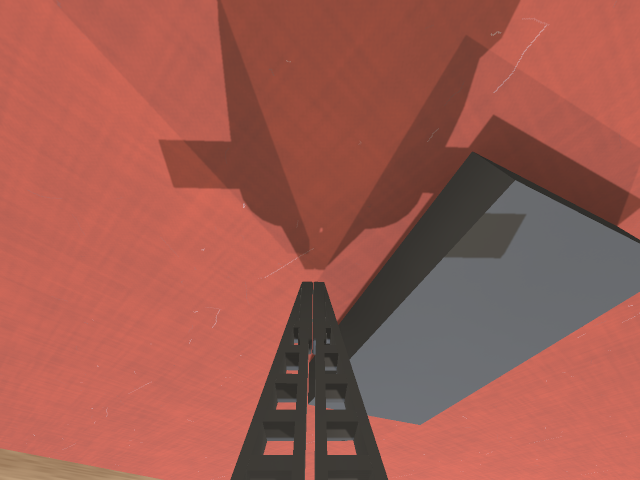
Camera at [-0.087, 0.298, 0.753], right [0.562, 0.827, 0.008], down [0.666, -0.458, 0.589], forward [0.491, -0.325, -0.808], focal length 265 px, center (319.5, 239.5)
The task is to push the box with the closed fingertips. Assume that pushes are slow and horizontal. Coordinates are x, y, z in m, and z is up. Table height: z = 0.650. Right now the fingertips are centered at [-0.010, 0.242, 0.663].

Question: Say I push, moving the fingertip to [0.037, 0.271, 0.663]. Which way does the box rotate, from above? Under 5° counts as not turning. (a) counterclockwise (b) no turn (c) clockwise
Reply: b

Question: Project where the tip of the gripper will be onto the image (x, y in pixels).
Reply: [407, 316]

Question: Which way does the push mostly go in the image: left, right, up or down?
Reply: right

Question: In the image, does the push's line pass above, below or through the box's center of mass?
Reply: Through it
